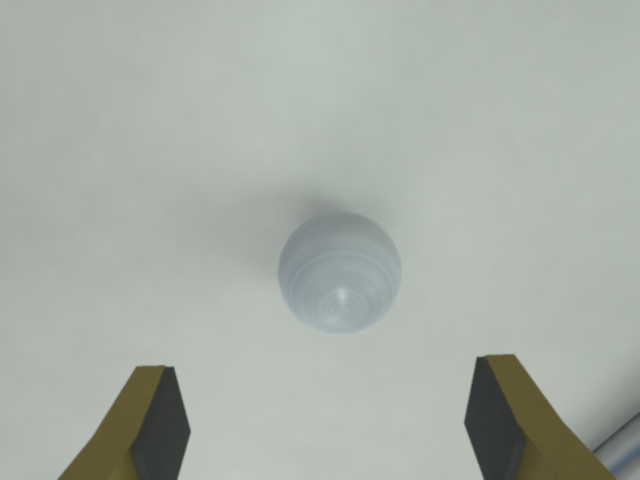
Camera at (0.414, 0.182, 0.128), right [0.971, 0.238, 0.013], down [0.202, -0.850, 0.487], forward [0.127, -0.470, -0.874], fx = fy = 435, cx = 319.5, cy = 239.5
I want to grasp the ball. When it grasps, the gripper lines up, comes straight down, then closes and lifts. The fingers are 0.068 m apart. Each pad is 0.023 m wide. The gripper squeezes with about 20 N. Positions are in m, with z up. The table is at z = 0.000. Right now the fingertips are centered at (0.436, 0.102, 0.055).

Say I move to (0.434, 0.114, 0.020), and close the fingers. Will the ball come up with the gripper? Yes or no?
Yes

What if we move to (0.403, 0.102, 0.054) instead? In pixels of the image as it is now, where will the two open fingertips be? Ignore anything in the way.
(39, 374) and (334, 365)

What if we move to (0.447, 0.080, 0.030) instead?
(231, 386) and (446, 379)

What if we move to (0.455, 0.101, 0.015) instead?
(274, 312) and (484, 305)

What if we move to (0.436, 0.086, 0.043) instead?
(189, 405) and (432, 397)

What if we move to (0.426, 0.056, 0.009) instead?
(178, 379) and (357, 374)

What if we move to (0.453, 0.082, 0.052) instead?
(241, 451) and (493, 443)
